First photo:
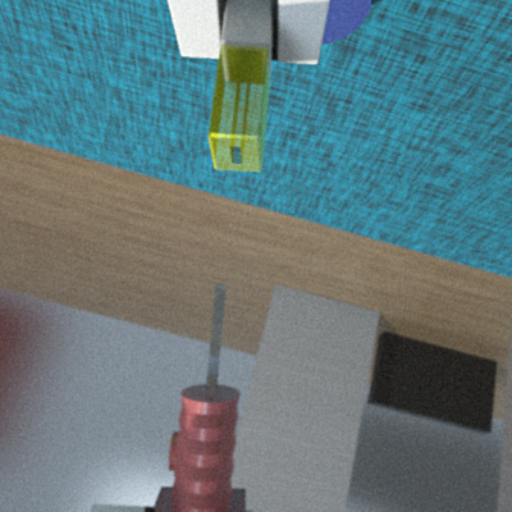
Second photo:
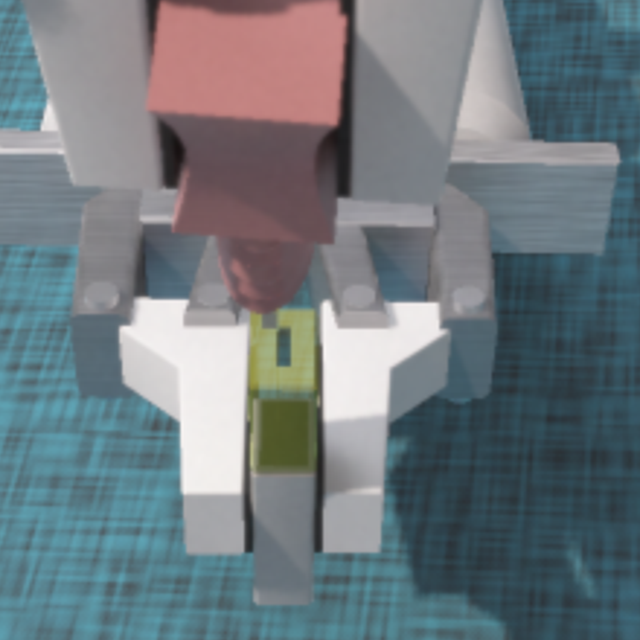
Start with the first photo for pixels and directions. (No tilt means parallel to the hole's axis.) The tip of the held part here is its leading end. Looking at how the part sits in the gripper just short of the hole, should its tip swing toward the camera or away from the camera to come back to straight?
Its tip should swing 18° away from the camera.

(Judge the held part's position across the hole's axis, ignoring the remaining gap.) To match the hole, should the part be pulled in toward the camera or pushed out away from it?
Pulled in

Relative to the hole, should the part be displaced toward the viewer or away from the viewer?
Toward the viewer
